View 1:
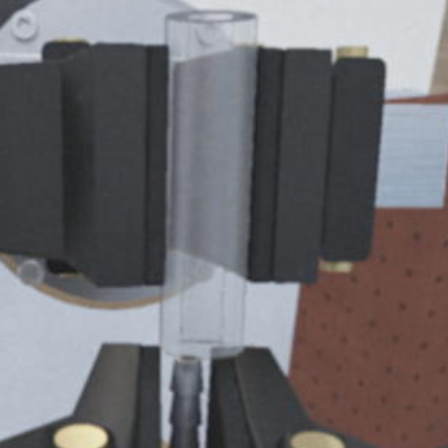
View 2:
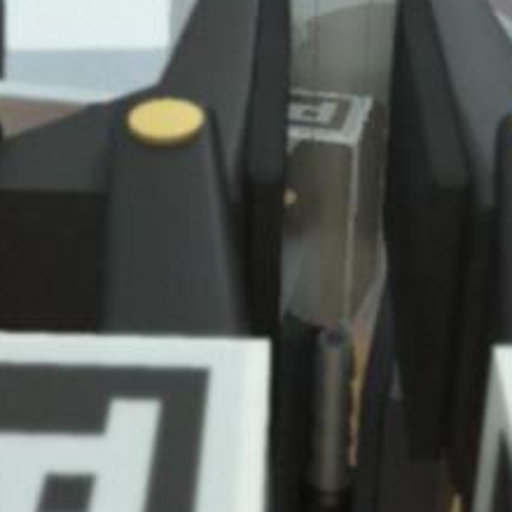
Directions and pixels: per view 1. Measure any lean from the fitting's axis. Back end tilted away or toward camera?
away

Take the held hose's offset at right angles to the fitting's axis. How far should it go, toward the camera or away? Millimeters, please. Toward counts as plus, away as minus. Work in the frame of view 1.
-3 mm

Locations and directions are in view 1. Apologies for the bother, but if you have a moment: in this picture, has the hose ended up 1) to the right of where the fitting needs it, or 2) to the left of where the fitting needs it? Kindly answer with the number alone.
1

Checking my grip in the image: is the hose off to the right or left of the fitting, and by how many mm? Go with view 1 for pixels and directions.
Right, 1 mm

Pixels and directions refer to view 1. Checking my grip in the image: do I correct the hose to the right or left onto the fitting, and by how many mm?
Left, 1 mm
